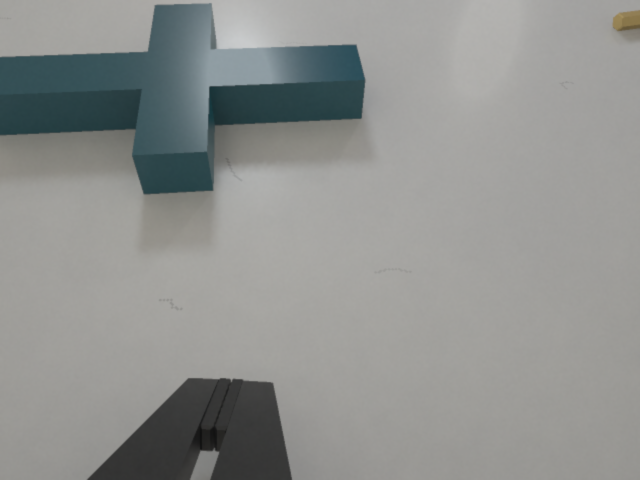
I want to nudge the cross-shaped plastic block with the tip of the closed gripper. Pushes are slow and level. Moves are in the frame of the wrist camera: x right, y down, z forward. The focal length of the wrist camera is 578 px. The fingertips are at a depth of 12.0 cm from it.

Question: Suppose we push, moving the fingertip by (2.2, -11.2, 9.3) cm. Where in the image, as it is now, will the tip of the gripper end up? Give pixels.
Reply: (330, 19)

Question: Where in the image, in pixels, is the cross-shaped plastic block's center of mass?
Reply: (181, 88)

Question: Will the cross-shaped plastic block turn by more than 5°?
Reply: Yes.
